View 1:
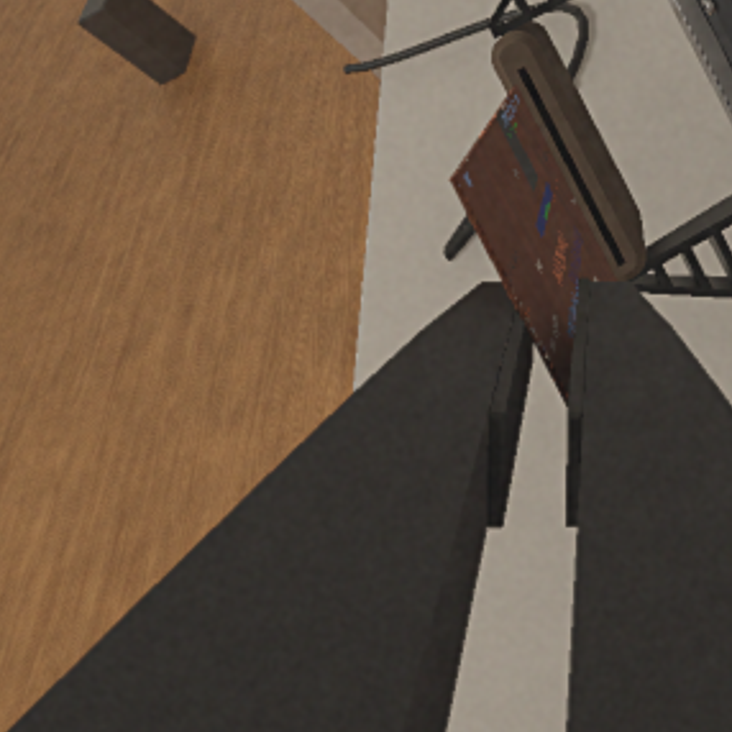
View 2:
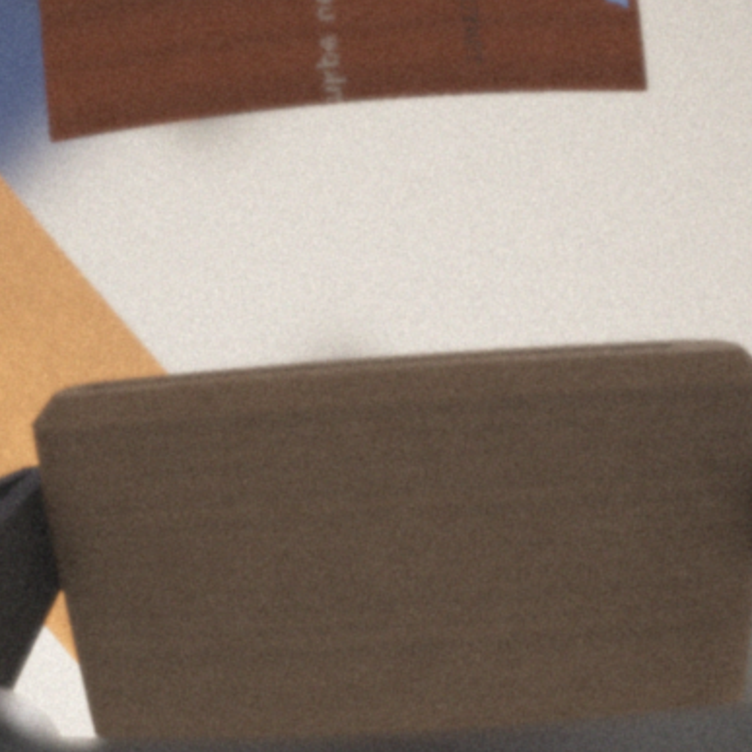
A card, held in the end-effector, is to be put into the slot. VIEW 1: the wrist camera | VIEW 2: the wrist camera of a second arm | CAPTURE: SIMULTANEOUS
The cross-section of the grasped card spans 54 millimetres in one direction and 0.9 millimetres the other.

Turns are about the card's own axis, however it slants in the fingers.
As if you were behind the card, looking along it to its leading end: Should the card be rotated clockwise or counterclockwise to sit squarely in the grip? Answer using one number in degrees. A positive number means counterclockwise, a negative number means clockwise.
-28
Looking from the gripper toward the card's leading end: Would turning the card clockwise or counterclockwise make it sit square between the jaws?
Clockwise
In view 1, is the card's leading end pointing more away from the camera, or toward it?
Away
